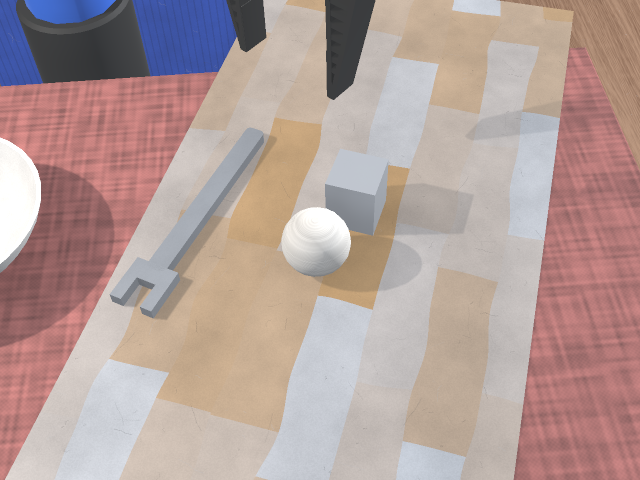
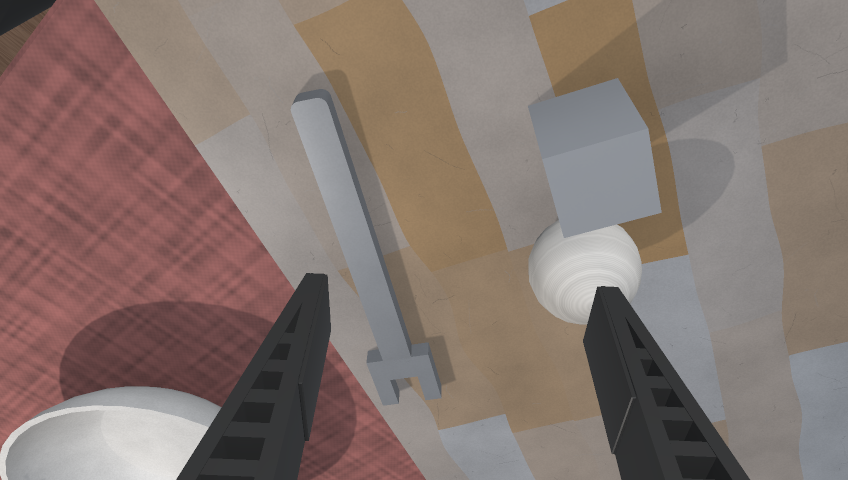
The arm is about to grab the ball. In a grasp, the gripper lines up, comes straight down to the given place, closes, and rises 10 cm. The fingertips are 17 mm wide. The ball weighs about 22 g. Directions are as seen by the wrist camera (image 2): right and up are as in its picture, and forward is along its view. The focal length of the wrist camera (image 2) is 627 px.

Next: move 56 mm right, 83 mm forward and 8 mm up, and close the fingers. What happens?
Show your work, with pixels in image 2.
Open fingertips: (517, 259) and (683, 266)
Their height above the table: 24 mm
Way in: clear.
The fingers overlap it by 17 mm from their tips.
Width at the pads: 40 mm
Once gripped, the pads press on it about 10° from head-on.
Weight: about 22 g
Center of mass: (583, 269), 6 mm horizontally from the middle of where it's gripped
The pads can hold that.
Answer: It's held firmly, and lifts cleanly.
